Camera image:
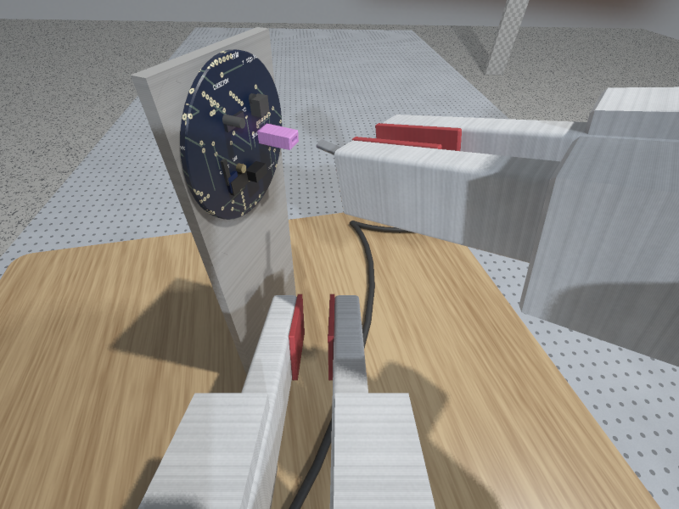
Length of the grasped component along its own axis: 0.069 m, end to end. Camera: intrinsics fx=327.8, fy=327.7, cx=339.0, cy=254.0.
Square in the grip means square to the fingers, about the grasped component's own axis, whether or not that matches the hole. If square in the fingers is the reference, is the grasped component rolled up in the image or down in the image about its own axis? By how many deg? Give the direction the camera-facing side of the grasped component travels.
Unclear from this view: probably between 10° down and 50° down. A closer look or another angle would help.

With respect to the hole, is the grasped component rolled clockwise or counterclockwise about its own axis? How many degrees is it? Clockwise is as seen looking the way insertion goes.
Hard to tell from this view: probably between 7° counterclockwise and 47° counterclockwise. A closer look or another angle would help.

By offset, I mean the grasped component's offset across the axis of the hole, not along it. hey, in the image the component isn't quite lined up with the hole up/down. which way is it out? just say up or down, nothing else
up

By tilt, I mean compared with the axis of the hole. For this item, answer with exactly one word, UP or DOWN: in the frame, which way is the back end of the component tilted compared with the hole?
DOWN

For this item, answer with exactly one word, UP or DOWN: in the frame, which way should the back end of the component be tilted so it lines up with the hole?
UP

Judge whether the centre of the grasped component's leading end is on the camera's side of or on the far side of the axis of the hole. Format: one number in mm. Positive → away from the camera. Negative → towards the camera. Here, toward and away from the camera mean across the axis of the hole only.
-1.1

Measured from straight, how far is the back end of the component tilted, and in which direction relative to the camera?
15°, toward the camera

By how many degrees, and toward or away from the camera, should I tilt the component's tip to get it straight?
15 degrees, toward the camera.

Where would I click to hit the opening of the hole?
(294, 140)

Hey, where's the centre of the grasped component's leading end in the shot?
(319, 143)

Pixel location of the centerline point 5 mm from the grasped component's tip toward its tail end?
(328, 147)

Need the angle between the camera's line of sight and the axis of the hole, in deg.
65

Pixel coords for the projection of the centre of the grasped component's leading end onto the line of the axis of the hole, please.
(319, 145)

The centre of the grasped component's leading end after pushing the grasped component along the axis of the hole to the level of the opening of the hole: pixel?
(293, 137)

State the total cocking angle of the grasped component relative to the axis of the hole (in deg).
17
